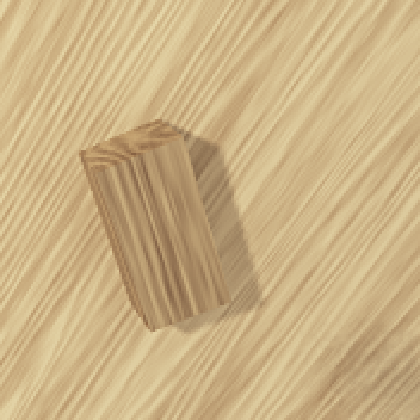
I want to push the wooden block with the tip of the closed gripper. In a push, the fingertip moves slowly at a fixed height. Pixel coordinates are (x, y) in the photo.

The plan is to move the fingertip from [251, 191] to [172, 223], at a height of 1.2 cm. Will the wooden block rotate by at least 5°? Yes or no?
No
